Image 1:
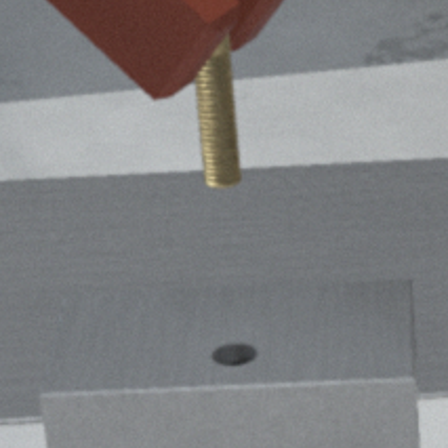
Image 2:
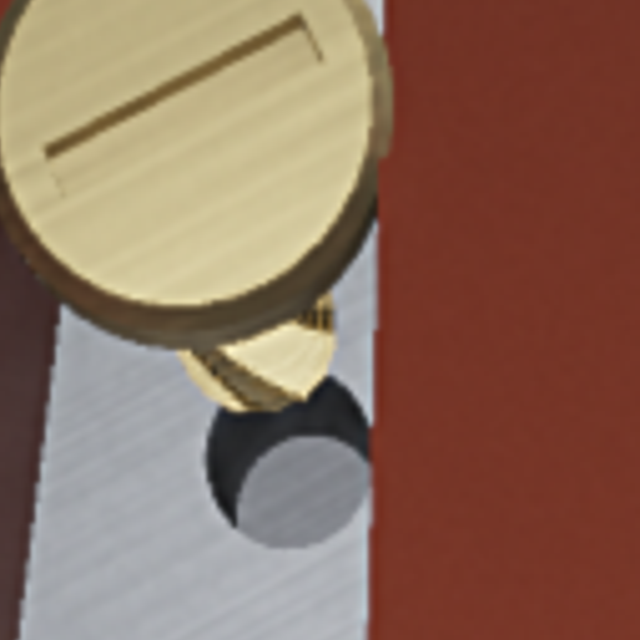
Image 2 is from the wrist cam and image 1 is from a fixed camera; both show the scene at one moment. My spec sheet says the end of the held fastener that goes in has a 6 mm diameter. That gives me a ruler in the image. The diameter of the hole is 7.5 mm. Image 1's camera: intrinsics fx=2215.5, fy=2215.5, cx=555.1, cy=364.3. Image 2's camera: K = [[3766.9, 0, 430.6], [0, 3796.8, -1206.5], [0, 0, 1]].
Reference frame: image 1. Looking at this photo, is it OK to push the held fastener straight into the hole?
Not yet. Move the held fastener 0.7 mm left and 0.5 mm to the far side. Then guide it straight in.
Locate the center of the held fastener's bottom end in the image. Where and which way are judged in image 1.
[223, 180]
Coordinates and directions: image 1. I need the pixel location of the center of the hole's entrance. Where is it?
[234, 354]
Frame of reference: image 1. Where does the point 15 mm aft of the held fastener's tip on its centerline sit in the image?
[214, 92]
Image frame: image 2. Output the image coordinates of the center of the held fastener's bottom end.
[257, 327]
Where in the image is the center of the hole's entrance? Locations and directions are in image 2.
[289, 455]
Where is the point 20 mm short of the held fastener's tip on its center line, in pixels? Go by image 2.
[227, 235]
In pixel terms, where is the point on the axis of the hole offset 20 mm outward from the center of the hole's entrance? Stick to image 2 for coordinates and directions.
[269, 395]
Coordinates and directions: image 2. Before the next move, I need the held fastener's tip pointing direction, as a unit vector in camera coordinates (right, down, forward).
[0.01, 0.50, 0.87]
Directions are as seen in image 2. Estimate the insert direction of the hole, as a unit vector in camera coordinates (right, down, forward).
[0.01, 0.50, 0.87]
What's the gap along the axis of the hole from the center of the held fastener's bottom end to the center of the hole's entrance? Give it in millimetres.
31.7 mm
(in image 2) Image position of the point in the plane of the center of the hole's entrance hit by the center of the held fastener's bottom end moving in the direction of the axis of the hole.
[291, 433]
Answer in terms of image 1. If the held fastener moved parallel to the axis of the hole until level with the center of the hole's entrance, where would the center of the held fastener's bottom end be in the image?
[239, 355]
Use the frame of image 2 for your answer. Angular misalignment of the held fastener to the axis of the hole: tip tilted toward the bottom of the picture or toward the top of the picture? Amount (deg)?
0°
